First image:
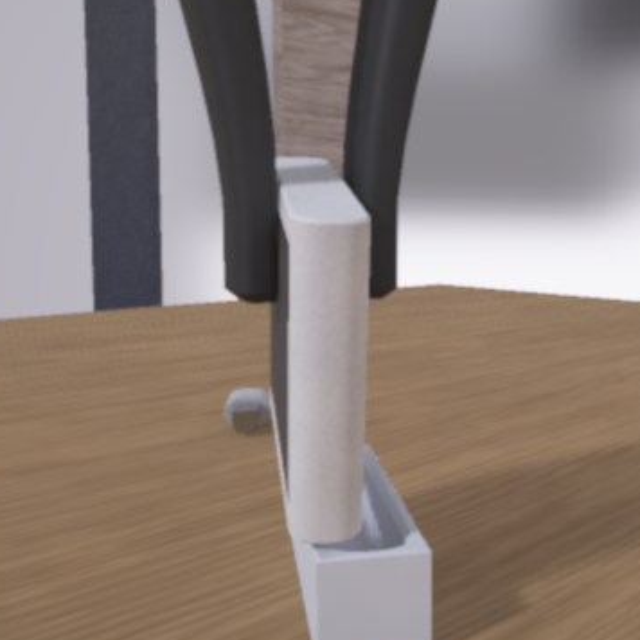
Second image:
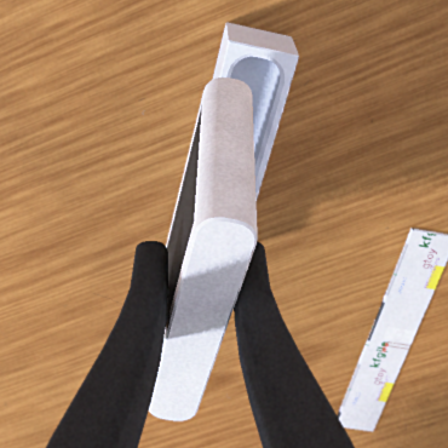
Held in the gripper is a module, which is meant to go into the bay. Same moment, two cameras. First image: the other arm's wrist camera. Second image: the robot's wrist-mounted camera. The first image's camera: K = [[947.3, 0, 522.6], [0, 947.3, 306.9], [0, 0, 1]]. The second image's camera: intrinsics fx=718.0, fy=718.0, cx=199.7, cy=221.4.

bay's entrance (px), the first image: x=348, y=490
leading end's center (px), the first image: x=310, y=458
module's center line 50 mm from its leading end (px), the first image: x=313, y=207
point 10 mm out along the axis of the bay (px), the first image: x=348, y=442
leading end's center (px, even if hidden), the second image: x=204, y=182
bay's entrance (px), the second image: x=230, y=172
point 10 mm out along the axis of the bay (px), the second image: x=232, y=188
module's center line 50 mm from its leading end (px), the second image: x=196, y=318
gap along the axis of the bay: 7 mm
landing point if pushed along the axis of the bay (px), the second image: x=204, y=170
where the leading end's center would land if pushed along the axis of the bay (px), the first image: x=310, y=495

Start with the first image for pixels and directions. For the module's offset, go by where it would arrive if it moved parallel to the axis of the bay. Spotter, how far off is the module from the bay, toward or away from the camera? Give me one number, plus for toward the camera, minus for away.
+2 mm

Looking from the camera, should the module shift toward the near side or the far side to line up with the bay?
Far side

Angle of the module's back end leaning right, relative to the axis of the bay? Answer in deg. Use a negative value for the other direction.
1

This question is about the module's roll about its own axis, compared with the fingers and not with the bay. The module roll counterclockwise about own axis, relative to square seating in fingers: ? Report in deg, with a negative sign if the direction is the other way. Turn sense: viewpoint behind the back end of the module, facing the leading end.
-12

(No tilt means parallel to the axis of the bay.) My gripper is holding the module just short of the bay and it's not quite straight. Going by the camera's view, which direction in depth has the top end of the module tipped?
Toward the camera

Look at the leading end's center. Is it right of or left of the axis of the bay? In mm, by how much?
left, 7 mm
